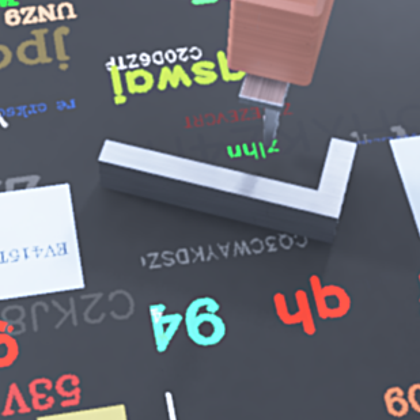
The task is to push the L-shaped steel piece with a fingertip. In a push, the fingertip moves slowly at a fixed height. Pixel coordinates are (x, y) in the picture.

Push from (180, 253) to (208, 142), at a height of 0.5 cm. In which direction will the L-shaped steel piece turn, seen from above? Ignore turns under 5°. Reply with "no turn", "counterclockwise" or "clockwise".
clockwise
